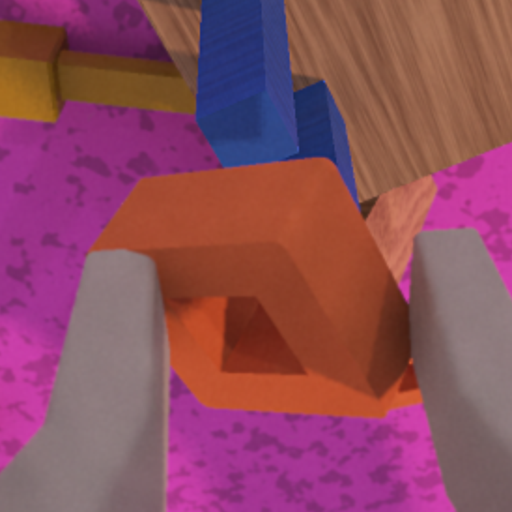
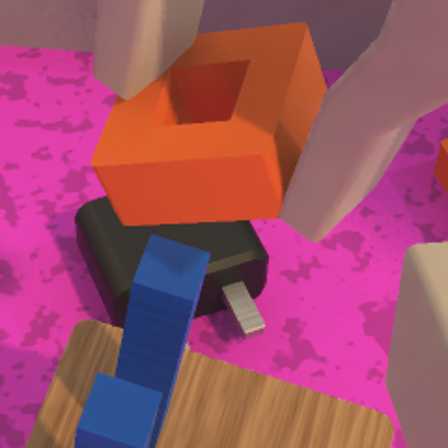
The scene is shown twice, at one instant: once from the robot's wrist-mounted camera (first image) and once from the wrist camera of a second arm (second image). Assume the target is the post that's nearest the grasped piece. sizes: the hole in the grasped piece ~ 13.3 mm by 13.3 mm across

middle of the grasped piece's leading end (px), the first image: [282, 256]
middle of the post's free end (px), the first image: [248, 136]
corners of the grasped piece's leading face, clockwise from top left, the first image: [135, 177], [331, 154], [426, 334], [245, 333]
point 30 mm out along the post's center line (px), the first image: [251, 262]
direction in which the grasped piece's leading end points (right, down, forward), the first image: [0.37, -0.75, 0.55]
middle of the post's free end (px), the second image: [172, 267]
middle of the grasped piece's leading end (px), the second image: [225, 157]
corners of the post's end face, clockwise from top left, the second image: [151, 233], [210, 252], [194, 301], [132, 281]
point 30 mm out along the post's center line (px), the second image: [198, 155]
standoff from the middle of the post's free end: 31 mm
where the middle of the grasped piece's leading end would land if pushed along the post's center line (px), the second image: [195, 273]
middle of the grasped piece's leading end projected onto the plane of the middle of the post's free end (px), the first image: [273, 124]
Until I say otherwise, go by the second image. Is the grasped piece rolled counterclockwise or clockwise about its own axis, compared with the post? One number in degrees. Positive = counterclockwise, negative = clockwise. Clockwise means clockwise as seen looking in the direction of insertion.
1
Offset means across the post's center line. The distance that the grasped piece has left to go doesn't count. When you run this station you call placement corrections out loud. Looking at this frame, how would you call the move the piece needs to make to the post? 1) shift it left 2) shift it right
1
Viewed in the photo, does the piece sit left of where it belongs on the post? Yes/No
No
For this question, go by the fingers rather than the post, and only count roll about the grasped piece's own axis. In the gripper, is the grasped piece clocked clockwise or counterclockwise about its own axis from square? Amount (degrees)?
counterclockwise, 28°
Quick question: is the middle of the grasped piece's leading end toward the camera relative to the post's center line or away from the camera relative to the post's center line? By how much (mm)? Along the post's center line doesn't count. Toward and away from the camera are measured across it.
0 mm
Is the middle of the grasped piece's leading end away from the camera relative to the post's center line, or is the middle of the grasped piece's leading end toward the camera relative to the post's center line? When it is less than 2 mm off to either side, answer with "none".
none
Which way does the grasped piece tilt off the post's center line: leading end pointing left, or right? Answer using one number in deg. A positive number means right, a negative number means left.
28
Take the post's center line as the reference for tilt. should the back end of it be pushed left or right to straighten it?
right
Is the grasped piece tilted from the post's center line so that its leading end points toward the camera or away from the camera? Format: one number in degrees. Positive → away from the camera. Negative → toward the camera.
-3
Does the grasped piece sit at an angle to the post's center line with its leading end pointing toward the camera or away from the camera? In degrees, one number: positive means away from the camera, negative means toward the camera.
-3
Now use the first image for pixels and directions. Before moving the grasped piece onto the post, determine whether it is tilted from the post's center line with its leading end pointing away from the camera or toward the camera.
toward
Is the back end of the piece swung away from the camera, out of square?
Yes
